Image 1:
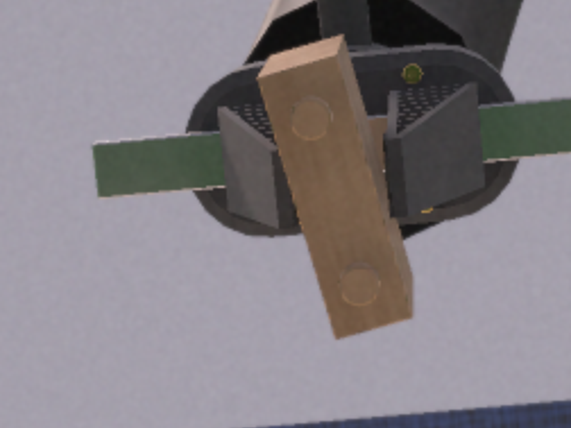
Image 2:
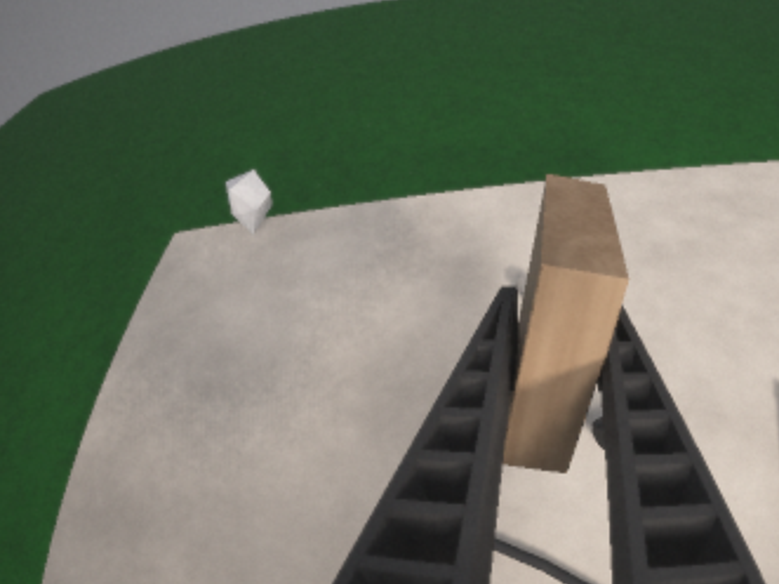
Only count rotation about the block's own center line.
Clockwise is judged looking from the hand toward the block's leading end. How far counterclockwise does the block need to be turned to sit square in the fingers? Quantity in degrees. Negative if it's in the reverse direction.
11
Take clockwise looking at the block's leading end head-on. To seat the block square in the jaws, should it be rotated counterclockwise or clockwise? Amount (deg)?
clockwise, 11°
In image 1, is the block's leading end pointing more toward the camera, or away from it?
toward
